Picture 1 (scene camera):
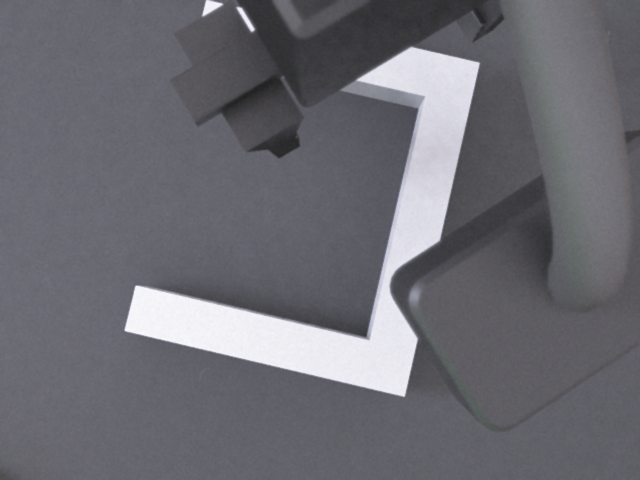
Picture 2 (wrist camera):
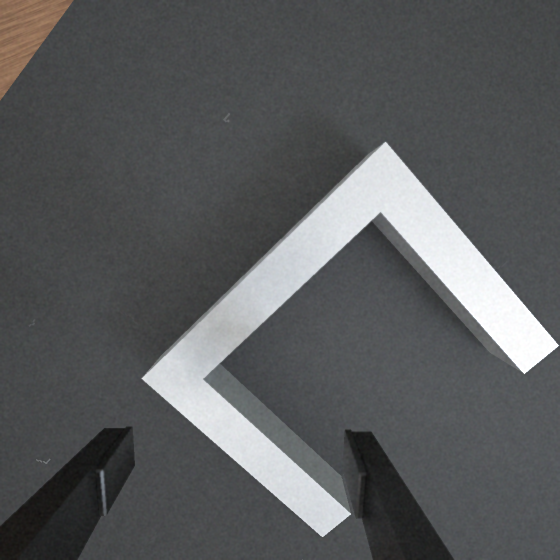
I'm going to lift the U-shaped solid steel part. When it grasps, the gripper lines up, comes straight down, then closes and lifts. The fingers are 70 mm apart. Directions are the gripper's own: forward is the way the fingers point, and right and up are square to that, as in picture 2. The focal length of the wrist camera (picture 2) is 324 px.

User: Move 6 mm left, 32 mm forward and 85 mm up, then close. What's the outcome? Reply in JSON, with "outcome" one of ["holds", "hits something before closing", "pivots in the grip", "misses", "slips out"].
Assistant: {"outcome": "hits something before closing"}

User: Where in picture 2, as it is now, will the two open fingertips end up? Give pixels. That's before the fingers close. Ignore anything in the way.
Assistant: [140, 190] and [323, 196]

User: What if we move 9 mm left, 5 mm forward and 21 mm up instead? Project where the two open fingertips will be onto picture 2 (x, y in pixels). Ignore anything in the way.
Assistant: [111, 378] and [317, 382]

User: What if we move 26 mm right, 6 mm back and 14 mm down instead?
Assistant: [210, 498] and [423, 500]
